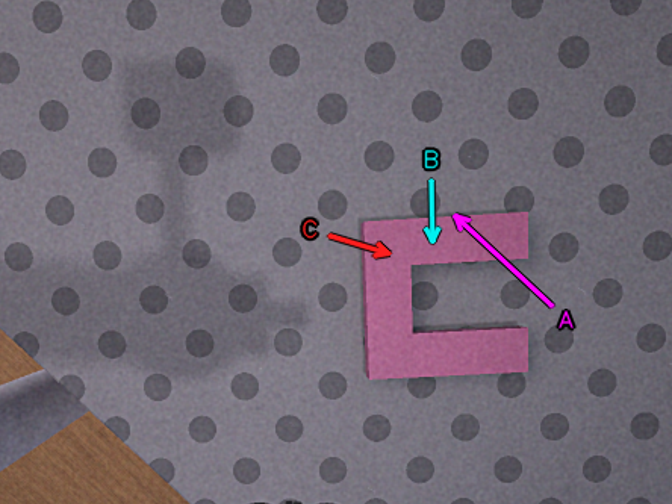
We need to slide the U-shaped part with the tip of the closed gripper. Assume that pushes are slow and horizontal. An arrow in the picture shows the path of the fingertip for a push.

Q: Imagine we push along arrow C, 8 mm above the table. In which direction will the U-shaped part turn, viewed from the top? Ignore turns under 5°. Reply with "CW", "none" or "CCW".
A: CW

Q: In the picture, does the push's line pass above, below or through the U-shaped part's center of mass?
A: Above it

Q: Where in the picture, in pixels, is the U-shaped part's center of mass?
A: [433, 297]

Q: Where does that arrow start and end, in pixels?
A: From [330, 236] to [388, 253]
